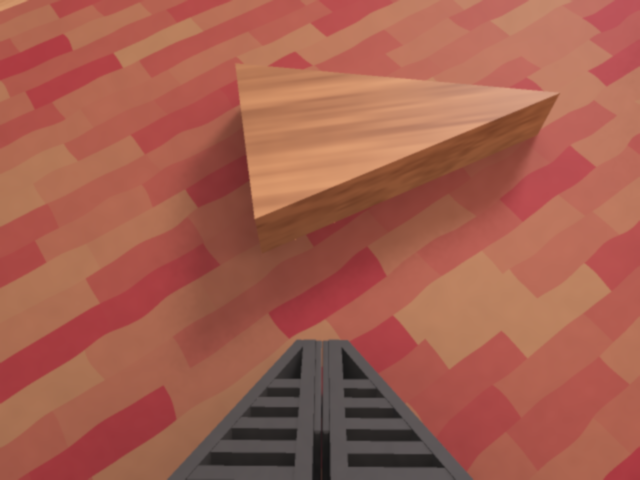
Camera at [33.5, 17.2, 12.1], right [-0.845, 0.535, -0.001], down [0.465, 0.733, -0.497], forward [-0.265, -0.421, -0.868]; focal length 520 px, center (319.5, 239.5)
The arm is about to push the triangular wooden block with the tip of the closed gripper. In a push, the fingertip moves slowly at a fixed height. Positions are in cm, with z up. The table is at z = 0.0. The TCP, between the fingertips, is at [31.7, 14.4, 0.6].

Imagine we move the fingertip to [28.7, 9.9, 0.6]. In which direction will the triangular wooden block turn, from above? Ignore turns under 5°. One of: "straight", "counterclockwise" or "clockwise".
clockwise

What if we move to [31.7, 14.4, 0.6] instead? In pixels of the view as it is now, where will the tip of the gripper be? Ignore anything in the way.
[322, 366]
